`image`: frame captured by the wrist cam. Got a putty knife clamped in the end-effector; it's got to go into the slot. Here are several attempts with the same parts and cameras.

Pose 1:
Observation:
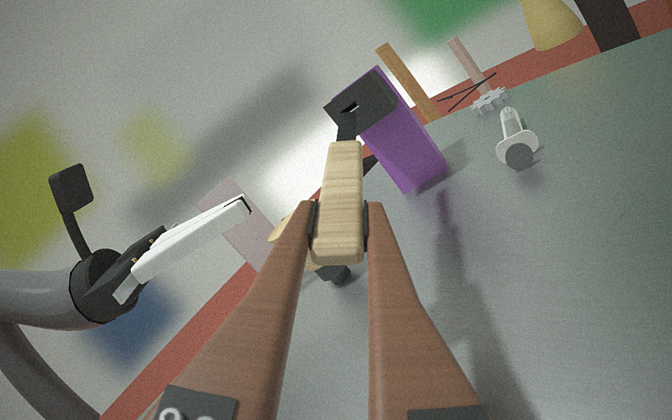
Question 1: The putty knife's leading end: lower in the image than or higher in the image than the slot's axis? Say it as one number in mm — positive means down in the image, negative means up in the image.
-1
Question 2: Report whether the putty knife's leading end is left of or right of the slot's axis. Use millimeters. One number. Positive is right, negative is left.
3
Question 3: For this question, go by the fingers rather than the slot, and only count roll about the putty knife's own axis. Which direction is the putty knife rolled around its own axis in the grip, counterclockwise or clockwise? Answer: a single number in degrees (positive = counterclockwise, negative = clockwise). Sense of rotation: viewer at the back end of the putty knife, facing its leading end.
6
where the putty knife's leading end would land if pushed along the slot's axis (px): (352, 107)
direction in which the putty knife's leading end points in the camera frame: [0.06, -0.60, 0.80]

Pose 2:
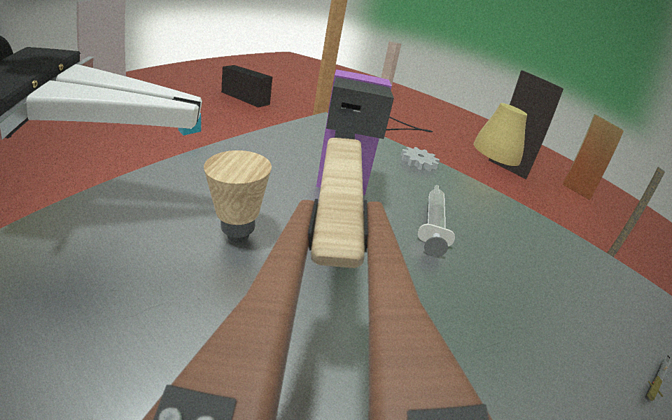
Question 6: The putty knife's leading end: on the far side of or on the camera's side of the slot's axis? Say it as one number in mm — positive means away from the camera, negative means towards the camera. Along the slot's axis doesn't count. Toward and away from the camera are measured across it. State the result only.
-2
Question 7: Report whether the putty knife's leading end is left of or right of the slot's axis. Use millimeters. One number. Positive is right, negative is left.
-3
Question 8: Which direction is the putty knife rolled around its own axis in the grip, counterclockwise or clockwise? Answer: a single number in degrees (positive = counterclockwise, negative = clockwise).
-5
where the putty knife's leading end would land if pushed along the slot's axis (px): (346, 103)
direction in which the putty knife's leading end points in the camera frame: [0.05, -0.62, 0.78]

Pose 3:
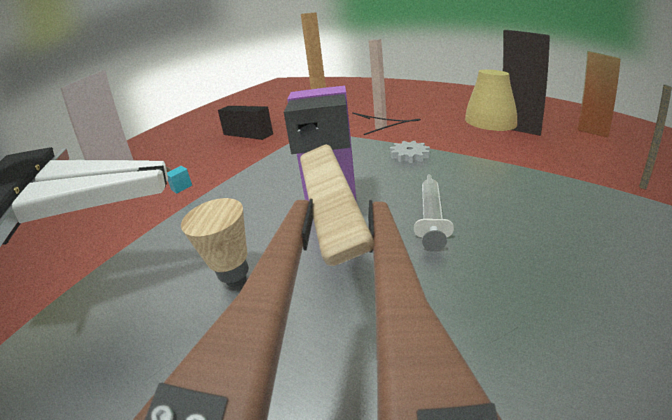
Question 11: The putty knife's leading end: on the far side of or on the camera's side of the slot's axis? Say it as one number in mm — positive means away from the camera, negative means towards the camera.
-2
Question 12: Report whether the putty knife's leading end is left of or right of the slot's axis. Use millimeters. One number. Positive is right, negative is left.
-1
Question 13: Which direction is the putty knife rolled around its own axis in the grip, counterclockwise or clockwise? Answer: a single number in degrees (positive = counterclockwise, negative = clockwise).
20
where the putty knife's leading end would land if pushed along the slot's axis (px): (307, 123)
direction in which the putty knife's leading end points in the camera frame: [-0.18, -0.52, 0.84]

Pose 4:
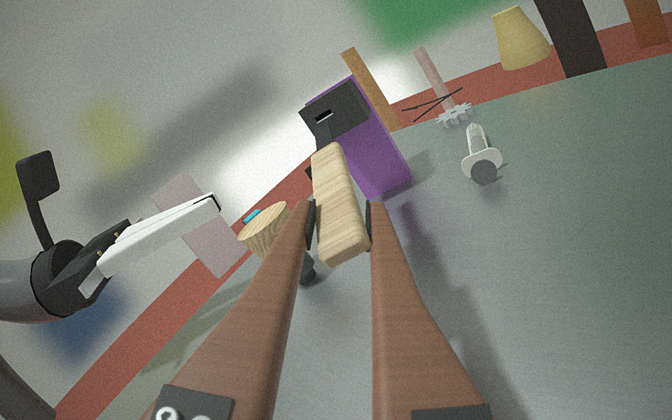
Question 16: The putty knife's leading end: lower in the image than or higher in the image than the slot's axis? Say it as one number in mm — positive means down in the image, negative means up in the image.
1
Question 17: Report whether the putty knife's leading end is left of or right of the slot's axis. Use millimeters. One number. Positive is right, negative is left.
2
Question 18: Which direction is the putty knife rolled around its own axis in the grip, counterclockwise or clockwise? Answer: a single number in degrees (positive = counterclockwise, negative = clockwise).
31
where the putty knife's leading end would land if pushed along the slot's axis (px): (325, 116)
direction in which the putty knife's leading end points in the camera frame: [-0.10, -0.54, 0.84]

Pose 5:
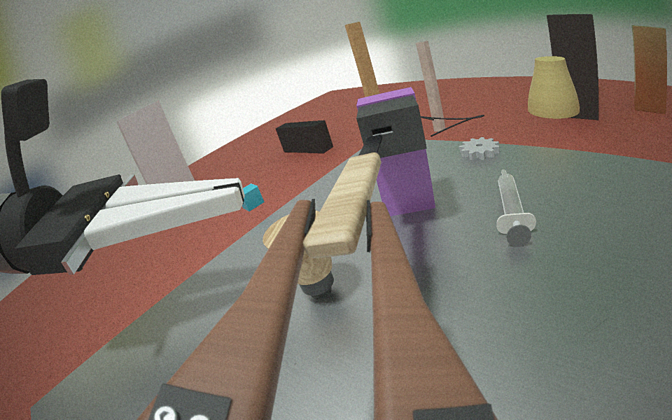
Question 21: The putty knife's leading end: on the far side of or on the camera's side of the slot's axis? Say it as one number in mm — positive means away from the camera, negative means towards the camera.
3
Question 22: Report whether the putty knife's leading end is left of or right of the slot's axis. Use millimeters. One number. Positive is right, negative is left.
-4
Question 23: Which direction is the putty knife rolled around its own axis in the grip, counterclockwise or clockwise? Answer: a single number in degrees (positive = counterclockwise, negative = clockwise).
17
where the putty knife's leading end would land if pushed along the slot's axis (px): (375, 134)
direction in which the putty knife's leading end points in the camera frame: [0.22, -0.46, 0.86]

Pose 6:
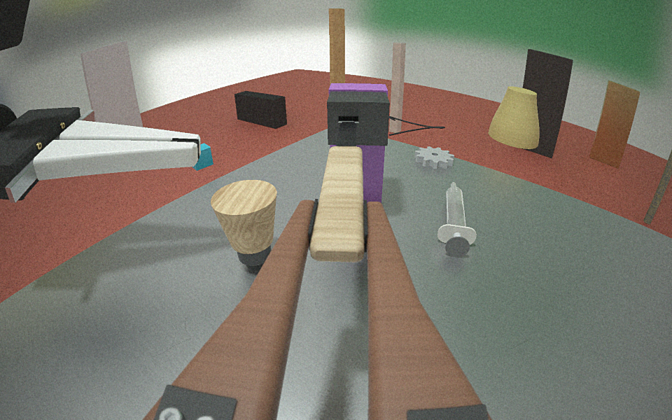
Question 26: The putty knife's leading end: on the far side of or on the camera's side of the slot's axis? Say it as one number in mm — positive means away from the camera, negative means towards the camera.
0
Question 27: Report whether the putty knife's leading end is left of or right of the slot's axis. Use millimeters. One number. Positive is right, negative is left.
0
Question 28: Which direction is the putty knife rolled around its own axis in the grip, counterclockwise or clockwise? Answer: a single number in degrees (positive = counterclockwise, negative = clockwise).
0
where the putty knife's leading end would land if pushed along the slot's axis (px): (348, 119)
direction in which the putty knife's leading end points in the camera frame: [0.06, -0.54, 0.84]

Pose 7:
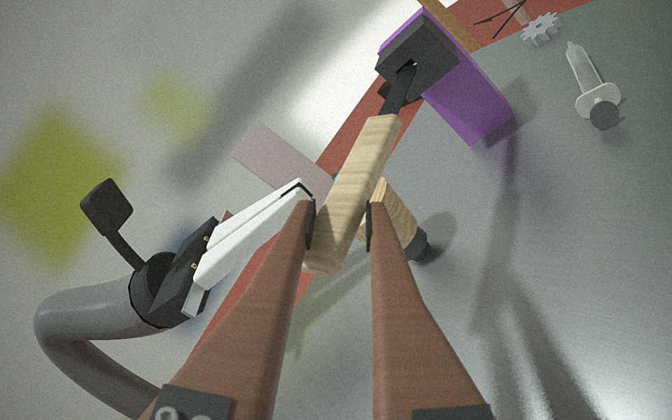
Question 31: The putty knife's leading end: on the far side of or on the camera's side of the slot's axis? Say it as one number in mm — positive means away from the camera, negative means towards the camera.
-3
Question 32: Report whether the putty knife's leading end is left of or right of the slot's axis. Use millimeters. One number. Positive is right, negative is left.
3
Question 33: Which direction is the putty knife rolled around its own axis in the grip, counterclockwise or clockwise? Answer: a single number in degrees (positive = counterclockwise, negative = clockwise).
28
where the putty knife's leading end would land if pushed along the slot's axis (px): (410, 63)
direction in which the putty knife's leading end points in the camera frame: [0.39, -0.79, 0.48]

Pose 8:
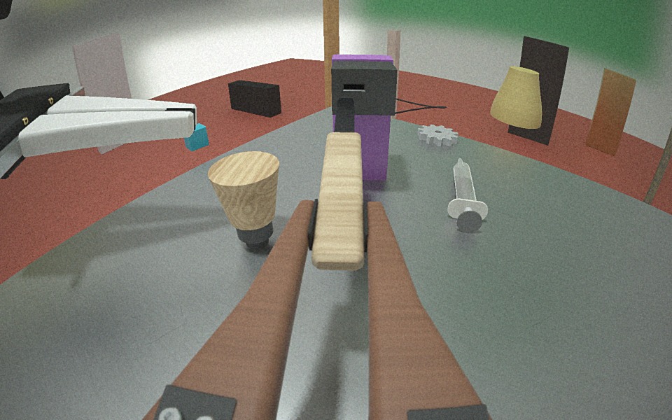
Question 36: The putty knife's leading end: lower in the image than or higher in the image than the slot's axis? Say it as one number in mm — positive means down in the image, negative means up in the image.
7
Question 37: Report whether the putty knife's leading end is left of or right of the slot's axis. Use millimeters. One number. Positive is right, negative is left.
-5
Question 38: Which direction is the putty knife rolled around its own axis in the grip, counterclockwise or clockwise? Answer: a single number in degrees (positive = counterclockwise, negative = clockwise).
0
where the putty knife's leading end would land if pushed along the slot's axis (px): (345, 96)
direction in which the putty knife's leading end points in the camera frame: [0.05, -0.67, 0.74]
